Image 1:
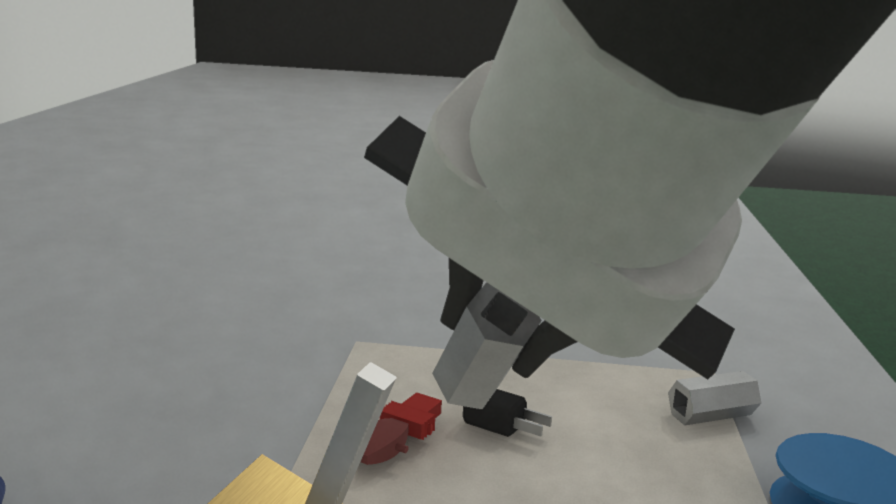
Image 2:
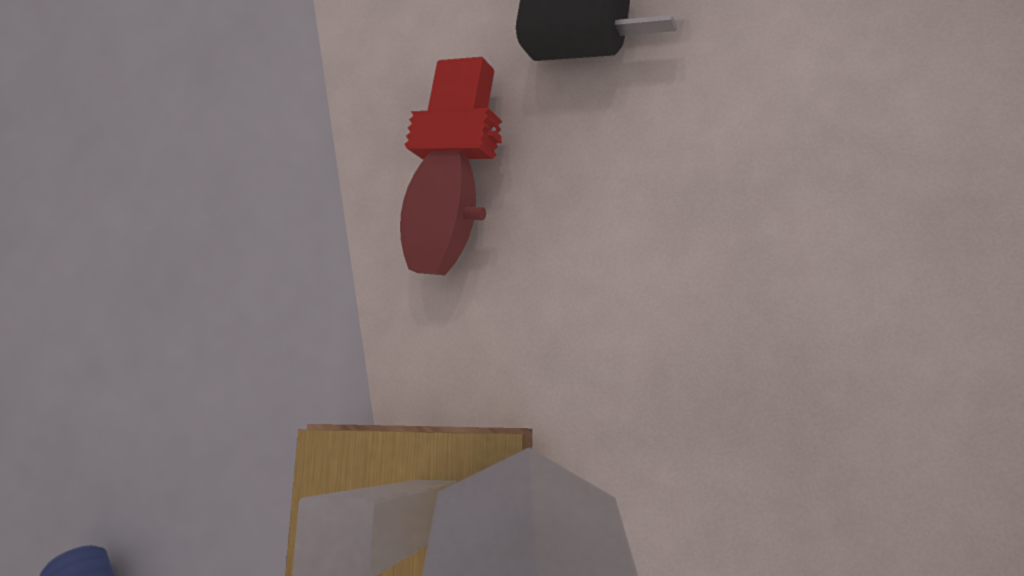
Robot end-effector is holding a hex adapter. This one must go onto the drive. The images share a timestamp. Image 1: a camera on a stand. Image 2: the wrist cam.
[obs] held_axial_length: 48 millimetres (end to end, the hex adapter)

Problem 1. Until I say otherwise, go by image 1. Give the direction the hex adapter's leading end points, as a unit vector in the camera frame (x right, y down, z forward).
[-0.26, 0.57, 0.78]
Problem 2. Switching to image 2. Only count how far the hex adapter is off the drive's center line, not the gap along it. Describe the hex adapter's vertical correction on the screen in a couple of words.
Move it down
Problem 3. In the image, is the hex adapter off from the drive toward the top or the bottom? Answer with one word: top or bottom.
top
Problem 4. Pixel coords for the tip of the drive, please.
[333, 539]
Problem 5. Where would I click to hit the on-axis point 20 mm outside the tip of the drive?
[283, 556]
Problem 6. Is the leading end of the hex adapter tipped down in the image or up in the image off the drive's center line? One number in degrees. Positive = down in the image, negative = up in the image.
-25.9
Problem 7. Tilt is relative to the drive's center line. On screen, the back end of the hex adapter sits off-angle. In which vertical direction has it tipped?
Down
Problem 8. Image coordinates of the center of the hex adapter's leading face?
[524, 539]
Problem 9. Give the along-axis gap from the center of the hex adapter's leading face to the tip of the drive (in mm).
17.1 mm
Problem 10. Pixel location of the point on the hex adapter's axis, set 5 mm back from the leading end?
[525, 561]
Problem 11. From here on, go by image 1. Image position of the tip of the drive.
[377, 375]
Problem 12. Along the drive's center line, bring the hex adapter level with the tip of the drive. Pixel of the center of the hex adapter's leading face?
[449, 413]
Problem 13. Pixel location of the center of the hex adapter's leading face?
[465, 379]
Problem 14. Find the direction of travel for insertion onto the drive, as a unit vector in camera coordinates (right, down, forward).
[-0.36, 0.83, 0.42]
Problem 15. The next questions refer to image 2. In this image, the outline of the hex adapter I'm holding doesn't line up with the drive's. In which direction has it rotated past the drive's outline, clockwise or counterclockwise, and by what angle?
Clockwise, 2.1°.
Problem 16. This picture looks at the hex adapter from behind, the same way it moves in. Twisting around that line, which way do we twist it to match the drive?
Counterclockwise.
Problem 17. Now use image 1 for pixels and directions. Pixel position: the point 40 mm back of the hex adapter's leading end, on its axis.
[497, 326]
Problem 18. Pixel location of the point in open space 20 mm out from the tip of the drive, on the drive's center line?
[393, 335]
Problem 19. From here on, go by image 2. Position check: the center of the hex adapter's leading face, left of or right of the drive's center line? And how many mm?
Right, 32.4 mm
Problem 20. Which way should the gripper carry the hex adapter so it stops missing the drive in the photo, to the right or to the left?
It should carry it to the left.
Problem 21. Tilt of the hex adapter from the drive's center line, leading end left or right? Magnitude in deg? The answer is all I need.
Left, 5.3°
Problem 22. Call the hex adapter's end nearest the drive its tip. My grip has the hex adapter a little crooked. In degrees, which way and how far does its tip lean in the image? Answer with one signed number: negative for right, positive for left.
5.3°
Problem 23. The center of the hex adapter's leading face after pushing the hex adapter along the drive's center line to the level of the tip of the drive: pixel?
[533, 526]
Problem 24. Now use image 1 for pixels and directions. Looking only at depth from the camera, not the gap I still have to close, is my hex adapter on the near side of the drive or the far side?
It's on the near side.
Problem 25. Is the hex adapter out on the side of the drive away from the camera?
No
